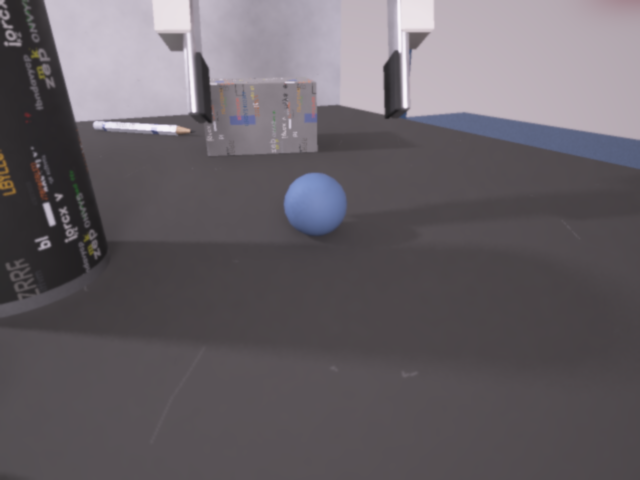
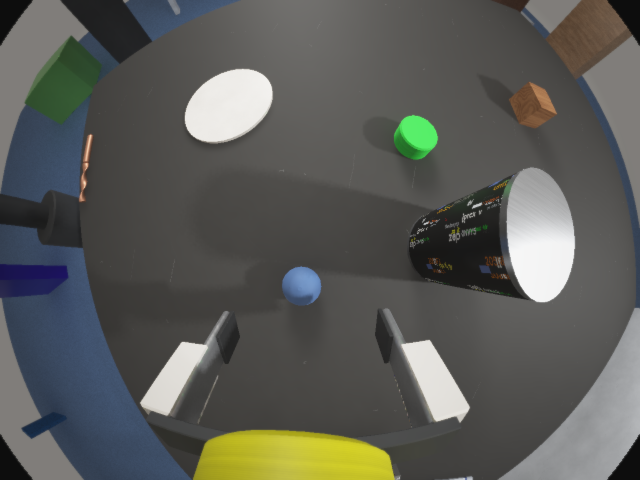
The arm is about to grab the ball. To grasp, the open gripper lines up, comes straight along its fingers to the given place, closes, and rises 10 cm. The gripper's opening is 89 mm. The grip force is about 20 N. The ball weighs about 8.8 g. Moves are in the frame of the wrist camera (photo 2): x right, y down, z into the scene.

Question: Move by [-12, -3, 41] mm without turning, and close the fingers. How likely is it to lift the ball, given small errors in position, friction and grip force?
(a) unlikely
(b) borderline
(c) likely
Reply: b

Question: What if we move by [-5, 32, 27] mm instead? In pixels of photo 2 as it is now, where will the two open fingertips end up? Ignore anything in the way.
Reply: [246, 348] and [359, 348]

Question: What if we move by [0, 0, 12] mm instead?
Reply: [243, 318] and [372, 316]

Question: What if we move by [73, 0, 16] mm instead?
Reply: [348, 319] and [459, 306]

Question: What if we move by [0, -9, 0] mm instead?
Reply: [236, 311] and [376, 308]

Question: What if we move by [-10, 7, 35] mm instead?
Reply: [240, 316] and [352, 315]

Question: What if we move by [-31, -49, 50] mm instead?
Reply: [221, 246] and [325, 244]

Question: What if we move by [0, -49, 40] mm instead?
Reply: [251, 246] and [365, 243]

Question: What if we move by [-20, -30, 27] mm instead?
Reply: [223, 271] and [341, 270]
